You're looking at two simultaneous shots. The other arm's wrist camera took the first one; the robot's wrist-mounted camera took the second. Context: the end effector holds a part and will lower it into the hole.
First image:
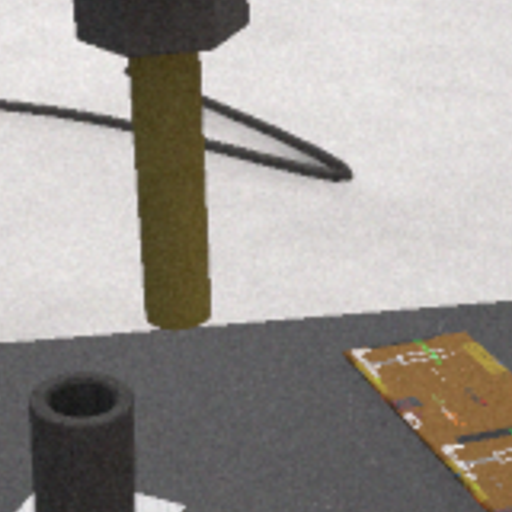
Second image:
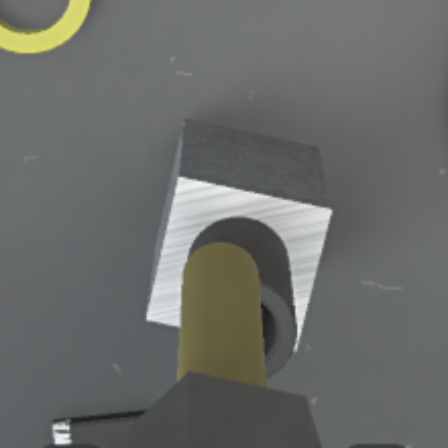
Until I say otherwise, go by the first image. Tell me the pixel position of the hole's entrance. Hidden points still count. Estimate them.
(81, 397)
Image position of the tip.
(178, 314)
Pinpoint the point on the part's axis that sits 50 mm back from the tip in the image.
(162, 33)
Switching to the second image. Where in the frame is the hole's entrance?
(239, 333)
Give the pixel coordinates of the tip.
(220, 277)
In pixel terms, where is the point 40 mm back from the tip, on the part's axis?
(222, 423)
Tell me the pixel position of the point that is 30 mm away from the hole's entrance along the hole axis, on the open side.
(241, 423)
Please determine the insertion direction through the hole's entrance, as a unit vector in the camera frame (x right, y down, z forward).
[0.00, -0.22, 0.98]
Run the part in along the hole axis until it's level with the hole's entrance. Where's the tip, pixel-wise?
(220, 236)
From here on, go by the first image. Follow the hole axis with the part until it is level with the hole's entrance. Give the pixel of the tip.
(177, 397)
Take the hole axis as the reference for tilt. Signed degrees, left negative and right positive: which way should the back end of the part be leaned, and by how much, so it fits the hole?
+3°
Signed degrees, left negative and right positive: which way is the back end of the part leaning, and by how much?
-3°
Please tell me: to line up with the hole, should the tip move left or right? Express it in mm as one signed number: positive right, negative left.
-17.2
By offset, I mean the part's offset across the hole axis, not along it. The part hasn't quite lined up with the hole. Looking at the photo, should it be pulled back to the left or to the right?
It should be pulled back to the left.
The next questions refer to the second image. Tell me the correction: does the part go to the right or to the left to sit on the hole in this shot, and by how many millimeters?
To the right, 3.0 millimeters
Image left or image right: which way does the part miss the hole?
Image left
